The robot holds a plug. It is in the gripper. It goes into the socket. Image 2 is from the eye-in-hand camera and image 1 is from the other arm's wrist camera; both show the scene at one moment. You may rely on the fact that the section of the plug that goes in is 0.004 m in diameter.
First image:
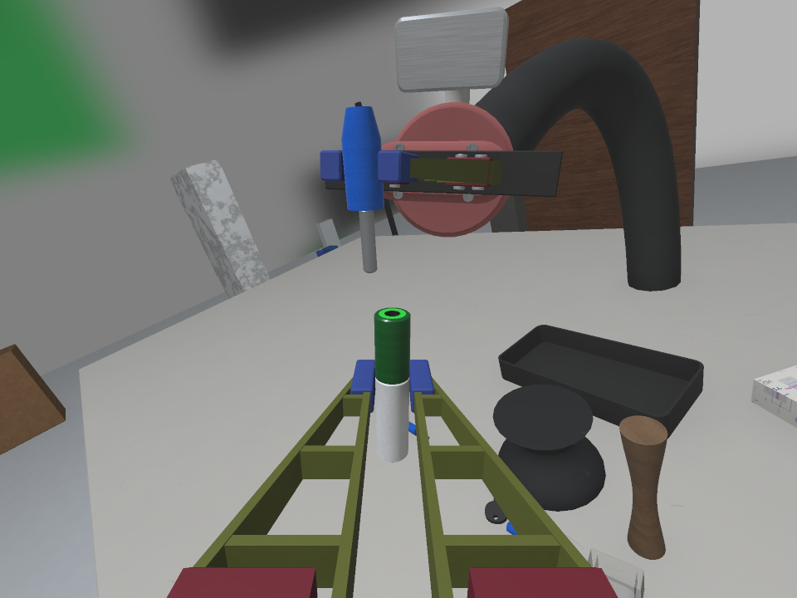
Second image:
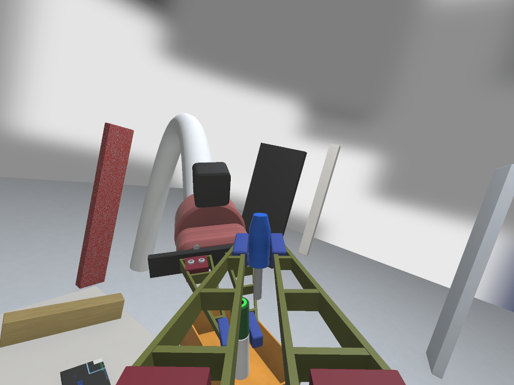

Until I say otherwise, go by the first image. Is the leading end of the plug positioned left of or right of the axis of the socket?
left
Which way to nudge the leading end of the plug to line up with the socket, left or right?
right
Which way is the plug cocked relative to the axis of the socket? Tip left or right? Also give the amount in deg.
3° right
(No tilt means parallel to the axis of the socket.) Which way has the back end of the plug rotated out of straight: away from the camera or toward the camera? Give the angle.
Toward the camera, 3°
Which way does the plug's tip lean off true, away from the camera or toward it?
Away
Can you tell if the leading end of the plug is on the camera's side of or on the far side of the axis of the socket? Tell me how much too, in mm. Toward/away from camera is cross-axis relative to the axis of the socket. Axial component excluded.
11 mm to the far side
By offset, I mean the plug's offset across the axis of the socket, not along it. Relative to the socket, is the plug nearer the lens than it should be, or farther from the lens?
Farther
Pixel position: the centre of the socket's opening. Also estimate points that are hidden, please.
(392, 313)
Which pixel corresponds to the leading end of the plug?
(370, 271)
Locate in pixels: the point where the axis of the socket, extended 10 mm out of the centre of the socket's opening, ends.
(392, 277)
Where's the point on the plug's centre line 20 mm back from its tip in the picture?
(365, 200)
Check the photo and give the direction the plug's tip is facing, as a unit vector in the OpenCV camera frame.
[0.04, 0.92, 0.39]
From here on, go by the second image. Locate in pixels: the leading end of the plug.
(257, 298)
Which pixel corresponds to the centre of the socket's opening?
(239, 302)
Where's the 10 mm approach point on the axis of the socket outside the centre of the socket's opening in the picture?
(239, 285)
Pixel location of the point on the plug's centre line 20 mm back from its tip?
(258, 259)
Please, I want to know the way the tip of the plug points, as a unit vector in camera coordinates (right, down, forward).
[-0.03, 0.98, 0.18]
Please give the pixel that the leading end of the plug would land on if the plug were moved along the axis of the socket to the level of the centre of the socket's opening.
(257, 313)
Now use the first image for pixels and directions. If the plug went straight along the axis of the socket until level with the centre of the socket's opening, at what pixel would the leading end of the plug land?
(371, 300)
